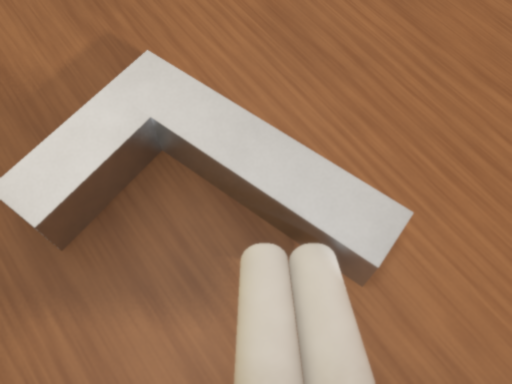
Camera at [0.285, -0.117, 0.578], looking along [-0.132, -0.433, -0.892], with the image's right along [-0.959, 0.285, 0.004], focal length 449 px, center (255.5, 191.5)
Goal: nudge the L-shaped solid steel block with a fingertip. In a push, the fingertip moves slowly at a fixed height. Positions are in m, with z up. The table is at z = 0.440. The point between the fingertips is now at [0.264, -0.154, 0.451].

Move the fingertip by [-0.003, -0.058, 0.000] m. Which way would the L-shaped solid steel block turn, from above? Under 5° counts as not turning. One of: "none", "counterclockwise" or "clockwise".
counterclockwise

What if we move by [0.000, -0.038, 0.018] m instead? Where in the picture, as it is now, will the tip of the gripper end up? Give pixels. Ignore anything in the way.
[252, 123]

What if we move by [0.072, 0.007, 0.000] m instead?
[41, 359]
